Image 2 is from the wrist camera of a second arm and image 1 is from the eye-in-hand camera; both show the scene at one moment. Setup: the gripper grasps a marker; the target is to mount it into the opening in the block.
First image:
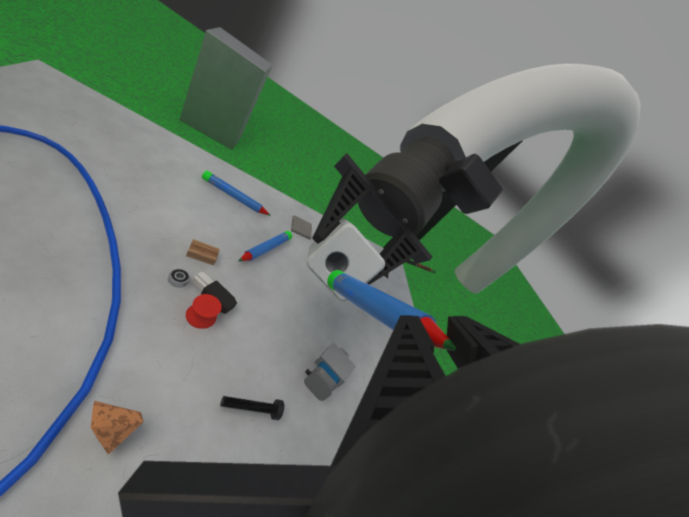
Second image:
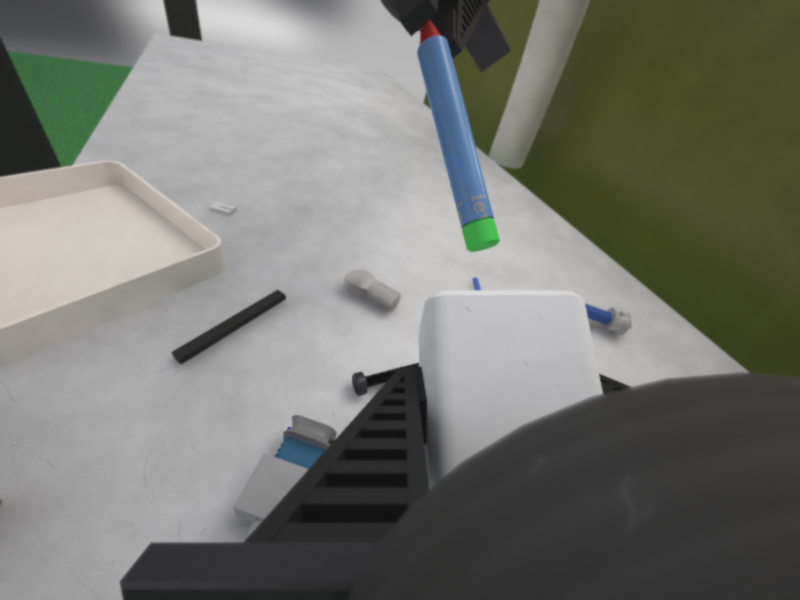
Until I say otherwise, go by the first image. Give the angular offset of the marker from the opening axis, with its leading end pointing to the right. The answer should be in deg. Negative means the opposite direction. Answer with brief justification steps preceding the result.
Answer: Leading end at (336, 279)
50 mm back along its center line: (377, 303)
If it were straight, that would be at (341, 307)
The difference has a component of 36.8 px to the right
At about 2.08 px/mm, that's 36.8 / 2.08 = 17.7 mm
Its tail end leans asin(17.7 / 50) = 21° that way, so its leading end points to the left
Answer: -21
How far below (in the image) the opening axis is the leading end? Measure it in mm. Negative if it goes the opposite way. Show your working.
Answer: Leading end at (336, 279), opening at (337, 263)
Gap along the axis ≈ 30.1 mm
Pushed straight in, it lands at (333, 269)
Its miss has a component of 5.4 px toward the bottom of the picture
Scale that way ≈ 1.33 px/mm
Offset = 5.4 / 1.33 = 4.1 mm
Answer: +4.1
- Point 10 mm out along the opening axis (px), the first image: (337, 266)
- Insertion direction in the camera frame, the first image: [-0.08, -0.19, 0.98]
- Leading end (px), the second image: (483, 247)
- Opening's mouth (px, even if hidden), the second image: (498, 318)
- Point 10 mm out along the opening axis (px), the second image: (495, 291)
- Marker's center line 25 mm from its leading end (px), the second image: (467, 186)
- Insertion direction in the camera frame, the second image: [0.00, 0.94, -0.35]
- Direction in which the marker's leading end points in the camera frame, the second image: [0.23, 0.97, -0.08]
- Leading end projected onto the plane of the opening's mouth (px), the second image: (491, 322)
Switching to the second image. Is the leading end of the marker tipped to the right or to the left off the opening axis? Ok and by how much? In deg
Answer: 8 degrees right
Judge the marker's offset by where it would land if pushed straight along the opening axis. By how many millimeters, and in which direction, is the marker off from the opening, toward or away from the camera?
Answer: 3.8 mm away from the camera
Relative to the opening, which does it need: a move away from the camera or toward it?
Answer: toward
